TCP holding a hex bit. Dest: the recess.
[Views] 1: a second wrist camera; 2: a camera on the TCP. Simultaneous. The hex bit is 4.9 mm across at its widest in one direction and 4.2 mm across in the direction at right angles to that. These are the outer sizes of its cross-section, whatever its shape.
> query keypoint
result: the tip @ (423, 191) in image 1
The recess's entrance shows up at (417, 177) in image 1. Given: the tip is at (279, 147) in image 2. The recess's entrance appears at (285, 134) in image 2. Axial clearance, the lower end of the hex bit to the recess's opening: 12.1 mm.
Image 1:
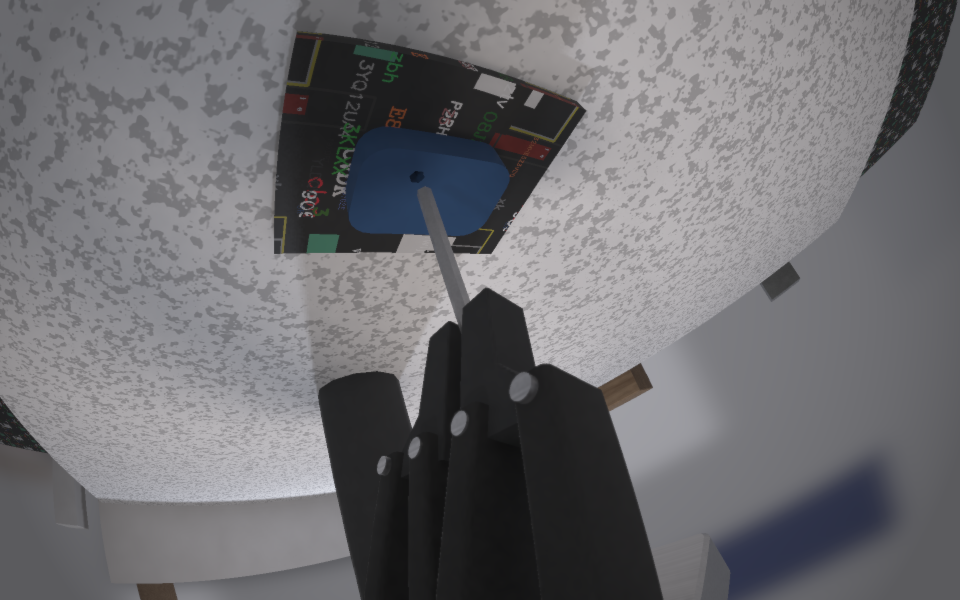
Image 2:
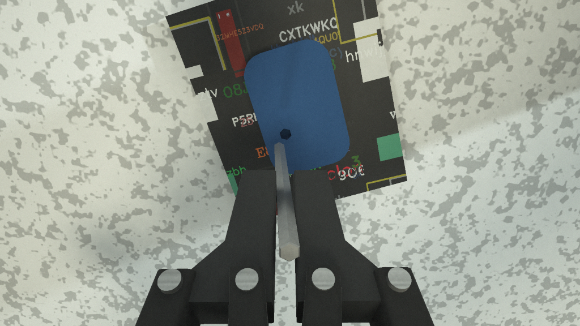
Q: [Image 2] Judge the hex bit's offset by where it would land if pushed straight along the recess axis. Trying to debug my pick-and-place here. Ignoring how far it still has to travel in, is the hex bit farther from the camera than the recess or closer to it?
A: Farther
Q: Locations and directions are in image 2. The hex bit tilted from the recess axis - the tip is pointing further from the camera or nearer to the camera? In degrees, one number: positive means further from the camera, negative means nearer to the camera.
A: 1
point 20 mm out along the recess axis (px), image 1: (431, 216)
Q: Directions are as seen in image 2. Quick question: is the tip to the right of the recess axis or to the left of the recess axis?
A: left
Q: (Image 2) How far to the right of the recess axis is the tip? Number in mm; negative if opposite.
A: -3
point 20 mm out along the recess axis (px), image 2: (285, 146)
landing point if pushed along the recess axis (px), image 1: (415, 168)
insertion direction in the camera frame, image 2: [-0.02, -0.34, 0.94]
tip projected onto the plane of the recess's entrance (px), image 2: (279, 139)
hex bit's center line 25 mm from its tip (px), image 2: (281, 166)
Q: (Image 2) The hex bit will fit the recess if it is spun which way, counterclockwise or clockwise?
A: counterclockwise
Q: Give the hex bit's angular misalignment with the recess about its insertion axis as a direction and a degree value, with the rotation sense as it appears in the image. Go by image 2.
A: clockwise 16 deg
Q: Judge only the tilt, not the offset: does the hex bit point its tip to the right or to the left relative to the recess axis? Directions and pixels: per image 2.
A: left
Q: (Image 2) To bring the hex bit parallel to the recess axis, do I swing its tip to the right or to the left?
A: right
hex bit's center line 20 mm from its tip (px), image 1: (439, 239)
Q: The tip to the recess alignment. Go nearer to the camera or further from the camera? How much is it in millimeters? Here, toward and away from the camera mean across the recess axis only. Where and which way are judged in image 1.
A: 4 mm further
